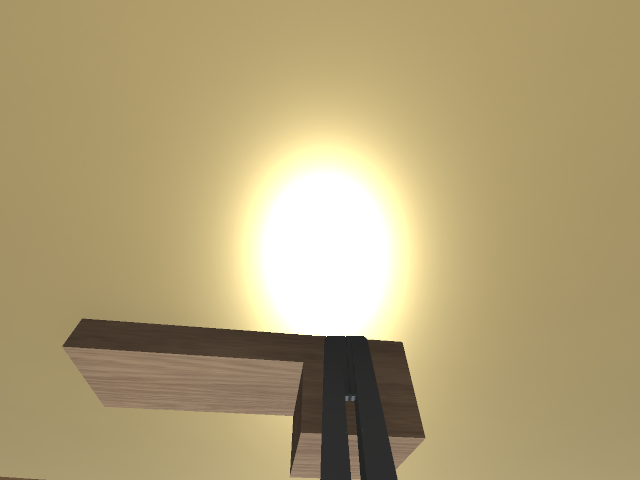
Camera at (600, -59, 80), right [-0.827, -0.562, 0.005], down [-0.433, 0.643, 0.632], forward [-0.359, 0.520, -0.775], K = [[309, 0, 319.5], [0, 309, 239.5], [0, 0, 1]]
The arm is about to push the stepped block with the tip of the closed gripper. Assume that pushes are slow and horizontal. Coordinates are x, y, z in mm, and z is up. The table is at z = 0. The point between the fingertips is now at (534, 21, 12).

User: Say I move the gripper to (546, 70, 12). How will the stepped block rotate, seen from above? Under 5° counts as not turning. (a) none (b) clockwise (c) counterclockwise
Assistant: c
